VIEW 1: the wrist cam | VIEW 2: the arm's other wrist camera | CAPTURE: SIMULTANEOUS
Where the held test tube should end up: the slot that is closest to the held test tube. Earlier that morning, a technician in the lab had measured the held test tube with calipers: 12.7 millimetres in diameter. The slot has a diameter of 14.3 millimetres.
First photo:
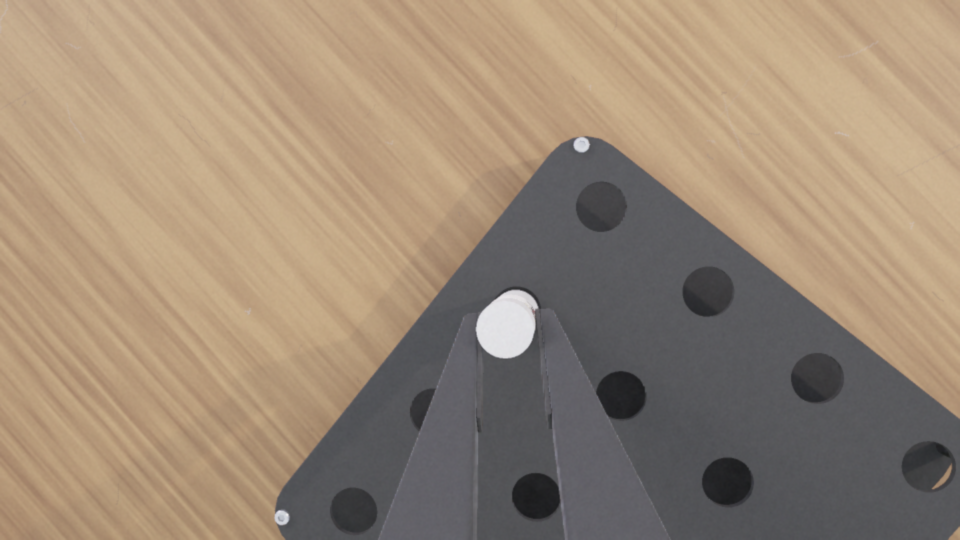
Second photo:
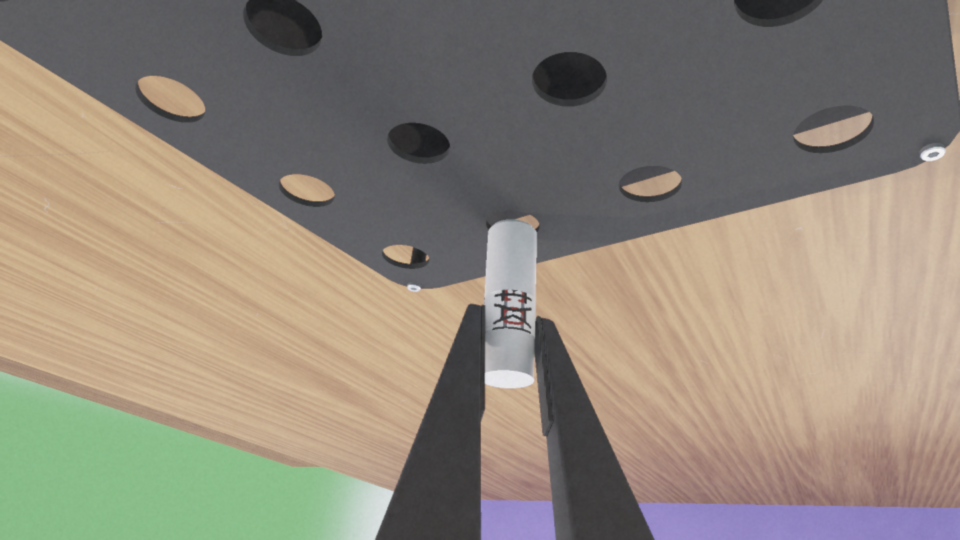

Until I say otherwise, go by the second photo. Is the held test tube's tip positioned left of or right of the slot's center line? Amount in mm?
0.1 mm right

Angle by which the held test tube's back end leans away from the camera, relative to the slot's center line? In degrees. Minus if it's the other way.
0

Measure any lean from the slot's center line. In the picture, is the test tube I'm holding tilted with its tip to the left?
Yes

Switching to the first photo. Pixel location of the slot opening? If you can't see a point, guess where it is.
(516, 311)

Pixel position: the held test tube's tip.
(516, 312)

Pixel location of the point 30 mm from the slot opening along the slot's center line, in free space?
(513, 322)

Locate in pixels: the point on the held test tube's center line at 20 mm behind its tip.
(511, 319)

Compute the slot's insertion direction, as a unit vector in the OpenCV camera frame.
[0.08, -0.02, 1.00]

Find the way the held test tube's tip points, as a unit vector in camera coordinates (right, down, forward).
[0.12, -0.03, 0.99]

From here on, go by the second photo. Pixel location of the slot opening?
(512, 225)

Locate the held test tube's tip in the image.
(512, 230)

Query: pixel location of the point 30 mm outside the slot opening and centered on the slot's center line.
(503, 330)

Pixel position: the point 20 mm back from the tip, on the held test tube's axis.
(509, 299)

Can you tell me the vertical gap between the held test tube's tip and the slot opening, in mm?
1.8

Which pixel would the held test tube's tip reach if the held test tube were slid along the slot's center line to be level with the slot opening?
(513, 225)

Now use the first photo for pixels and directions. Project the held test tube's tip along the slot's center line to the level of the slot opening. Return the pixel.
(516, 311)
